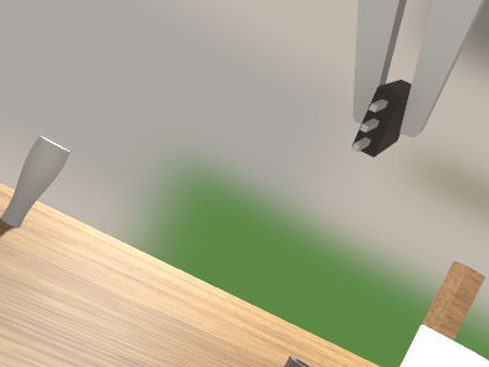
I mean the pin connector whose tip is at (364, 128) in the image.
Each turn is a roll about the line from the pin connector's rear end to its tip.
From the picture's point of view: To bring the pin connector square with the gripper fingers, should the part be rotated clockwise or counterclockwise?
counterclockwise
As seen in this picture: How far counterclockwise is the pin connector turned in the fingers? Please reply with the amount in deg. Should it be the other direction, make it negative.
-10
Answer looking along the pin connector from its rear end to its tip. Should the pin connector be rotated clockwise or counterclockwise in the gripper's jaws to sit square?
clockwise
